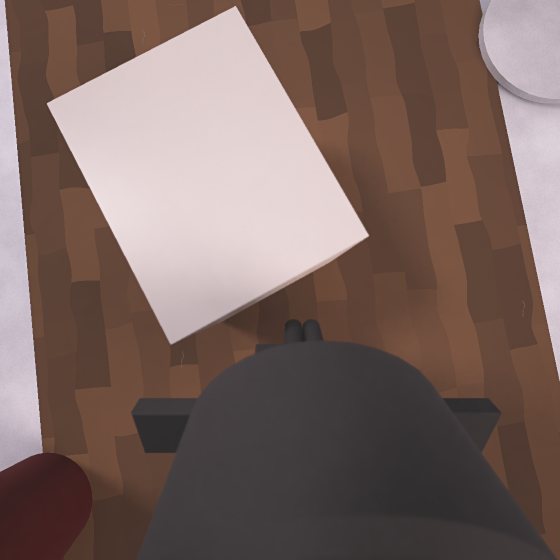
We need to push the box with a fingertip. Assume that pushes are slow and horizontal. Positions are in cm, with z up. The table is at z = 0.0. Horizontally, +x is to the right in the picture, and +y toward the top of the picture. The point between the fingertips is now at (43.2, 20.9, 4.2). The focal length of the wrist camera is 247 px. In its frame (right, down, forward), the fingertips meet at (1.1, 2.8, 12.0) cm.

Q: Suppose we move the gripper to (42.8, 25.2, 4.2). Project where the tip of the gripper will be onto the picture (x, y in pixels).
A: (292, 249)

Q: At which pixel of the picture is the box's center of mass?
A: (226, 204)

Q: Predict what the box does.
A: It slides, and turns counterclockwise by about 5° (seen from above).

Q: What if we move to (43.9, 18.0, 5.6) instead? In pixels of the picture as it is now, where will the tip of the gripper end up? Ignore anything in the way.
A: (321, 412)
